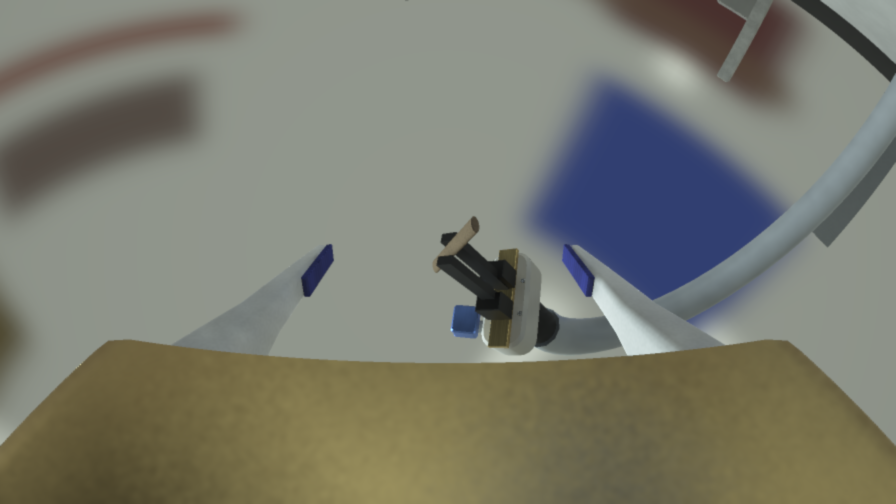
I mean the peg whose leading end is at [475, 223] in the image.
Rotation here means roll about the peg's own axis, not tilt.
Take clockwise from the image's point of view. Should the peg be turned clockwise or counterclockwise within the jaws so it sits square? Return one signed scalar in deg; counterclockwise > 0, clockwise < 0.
-17

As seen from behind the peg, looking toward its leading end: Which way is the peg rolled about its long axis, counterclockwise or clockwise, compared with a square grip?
Clockwise

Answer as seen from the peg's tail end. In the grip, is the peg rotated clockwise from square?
Yes
